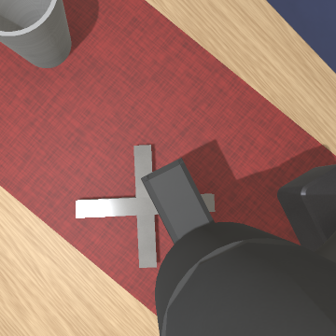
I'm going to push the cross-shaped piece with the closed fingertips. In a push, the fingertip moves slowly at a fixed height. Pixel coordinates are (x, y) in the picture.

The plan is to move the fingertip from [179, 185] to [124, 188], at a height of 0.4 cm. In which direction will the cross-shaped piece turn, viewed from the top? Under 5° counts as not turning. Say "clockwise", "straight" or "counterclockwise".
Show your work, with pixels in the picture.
In the picture, it goes mostly left.
The center of mass is at [145, 205].
The push's line passes above the center of mass.
Pushing left, above the center of mass, turns it counterclockwise.
Answer: counterclockwise
